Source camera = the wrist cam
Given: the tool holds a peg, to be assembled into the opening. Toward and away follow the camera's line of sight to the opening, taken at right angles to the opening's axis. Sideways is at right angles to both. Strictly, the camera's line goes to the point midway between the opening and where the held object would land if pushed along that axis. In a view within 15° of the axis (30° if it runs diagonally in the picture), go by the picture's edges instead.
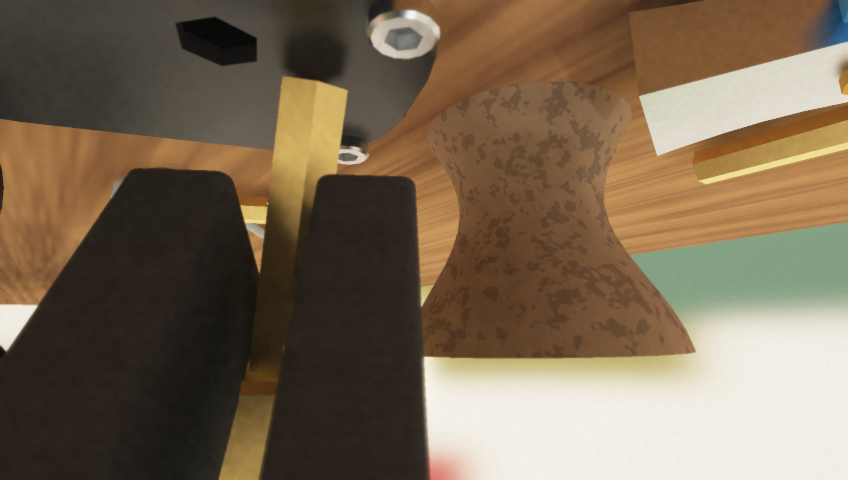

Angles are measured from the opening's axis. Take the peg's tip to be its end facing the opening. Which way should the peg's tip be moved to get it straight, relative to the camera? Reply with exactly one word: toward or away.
away

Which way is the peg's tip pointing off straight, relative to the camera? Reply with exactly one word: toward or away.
toward

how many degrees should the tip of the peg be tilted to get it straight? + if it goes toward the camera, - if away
-23°

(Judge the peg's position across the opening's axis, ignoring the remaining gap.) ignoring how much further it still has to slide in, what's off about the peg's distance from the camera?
it's too far

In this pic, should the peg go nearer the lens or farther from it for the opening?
Nearer

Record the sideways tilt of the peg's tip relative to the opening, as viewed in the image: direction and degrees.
Right, 3°

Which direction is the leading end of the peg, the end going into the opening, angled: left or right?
right

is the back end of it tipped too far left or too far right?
left

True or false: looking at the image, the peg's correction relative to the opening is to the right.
False

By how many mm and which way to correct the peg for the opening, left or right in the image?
8.9 mm left

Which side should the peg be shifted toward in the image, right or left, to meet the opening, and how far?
Left, 8.9 mm
